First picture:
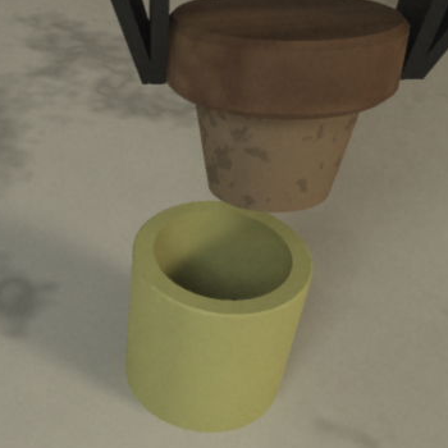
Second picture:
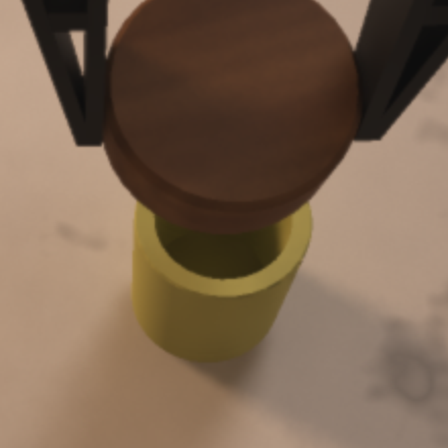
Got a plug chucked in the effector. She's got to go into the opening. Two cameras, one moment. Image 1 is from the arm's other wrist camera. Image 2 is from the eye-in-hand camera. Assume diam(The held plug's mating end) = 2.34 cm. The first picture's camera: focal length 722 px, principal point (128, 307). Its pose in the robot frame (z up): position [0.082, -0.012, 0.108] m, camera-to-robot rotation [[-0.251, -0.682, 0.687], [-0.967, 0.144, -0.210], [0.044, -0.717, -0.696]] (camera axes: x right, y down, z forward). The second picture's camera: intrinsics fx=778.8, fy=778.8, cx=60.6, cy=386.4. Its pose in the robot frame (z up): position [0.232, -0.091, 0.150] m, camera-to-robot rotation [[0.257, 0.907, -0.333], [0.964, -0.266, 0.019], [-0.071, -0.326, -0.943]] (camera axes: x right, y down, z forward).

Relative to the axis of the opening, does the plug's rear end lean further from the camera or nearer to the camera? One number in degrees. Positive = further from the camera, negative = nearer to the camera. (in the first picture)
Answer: +9
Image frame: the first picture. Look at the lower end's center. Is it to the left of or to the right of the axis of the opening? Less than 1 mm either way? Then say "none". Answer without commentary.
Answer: right
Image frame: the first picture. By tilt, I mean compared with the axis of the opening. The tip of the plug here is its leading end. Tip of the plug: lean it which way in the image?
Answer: Left
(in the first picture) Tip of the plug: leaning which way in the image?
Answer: Right
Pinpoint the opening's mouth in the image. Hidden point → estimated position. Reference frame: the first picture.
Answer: (222, 252)
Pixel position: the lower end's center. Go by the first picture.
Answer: (268, 185)
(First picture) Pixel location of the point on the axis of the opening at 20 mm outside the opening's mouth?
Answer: (240, 149)
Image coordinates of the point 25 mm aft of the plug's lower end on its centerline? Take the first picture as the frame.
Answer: (285, 16)
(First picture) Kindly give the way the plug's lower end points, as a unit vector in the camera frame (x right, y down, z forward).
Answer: [0.02, 0.83, 0.56]
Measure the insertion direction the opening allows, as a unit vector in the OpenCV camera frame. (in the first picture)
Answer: [-0.04, 0.72, 0.70]
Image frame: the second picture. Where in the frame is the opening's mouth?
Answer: (222, 218)
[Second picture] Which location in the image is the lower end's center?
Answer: (199, 171)
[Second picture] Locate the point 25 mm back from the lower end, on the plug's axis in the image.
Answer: (233, 86)
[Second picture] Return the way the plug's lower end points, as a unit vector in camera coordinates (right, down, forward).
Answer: [0.01, 0.15, 0.99]
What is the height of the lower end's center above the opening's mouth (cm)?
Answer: 1.39 cm
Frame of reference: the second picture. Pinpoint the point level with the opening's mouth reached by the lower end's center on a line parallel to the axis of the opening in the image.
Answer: (191, 218)
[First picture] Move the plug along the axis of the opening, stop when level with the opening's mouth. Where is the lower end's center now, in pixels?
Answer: (253, 254)
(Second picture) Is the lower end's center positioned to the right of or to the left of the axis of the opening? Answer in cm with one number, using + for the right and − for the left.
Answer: -0.52
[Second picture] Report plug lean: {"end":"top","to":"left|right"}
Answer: {"end":"top","to":"right"}
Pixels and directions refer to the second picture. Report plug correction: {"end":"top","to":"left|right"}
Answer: {"end":"top","to":"left"}
